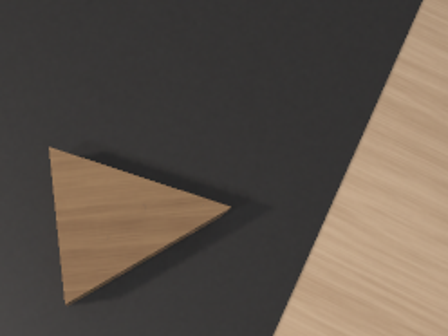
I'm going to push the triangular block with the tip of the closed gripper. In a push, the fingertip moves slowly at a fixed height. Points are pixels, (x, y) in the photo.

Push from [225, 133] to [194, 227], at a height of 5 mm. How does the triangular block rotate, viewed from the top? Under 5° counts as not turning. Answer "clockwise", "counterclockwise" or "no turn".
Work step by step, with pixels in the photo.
In the photo, it goes mostly down.
The center of mass is at [114, 223].
The push's line passes right of the center of mass.
Pushing down, right of the center of mass, turns it clockwise.
Answer: clockwise
